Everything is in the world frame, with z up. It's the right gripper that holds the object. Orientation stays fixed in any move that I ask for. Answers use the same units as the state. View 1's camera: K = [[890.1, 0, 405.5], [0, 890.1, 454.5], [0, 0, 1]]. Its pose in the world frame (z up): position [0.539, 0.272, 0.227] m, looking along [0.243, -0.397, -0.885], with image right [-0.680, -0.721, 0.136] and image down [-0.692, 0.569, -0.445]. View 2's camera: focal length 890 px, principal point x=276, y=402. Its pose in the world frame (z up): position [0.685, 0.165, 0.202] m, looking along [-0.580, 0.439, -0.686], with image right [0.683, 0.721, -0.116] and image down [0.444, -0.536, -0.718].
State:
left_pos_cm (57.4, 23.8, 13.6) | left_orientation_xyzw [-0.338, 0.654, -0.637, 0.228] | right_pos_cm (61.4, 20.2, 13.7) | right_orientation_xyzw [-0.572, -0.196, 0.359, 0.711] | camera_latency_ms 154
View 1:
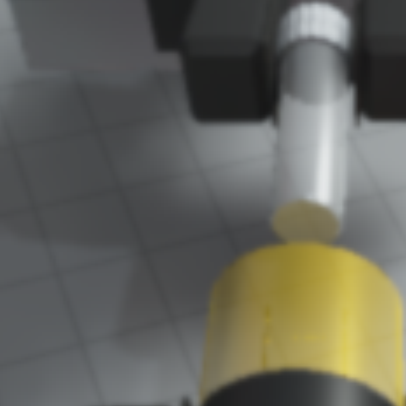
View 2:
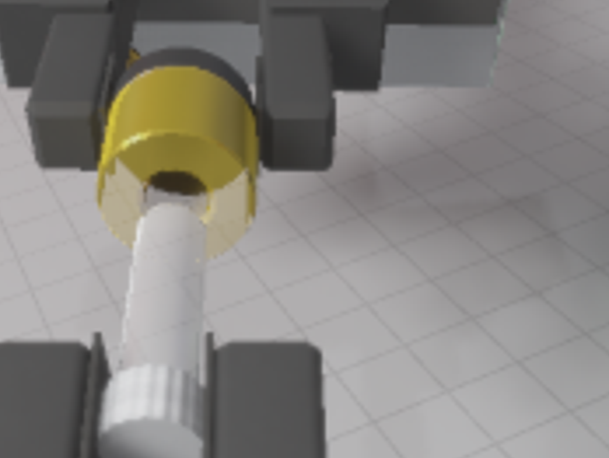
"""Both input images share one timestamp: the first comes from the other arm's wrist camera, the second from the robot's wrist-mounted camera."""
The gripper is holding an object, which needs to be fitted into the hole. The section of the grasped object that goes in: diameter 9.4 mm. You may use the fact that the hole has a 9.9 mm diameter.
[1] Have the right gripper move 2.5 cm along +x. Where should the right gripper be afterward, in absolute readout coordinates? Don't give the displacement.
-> (63.9, 20.2, 13.7)

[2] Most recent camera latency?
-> 154 ms

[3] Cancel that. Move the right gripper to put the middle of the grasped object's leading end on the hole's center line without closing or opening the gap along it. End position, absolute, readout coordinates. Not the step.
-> (61.3, 20.2, 13.4)
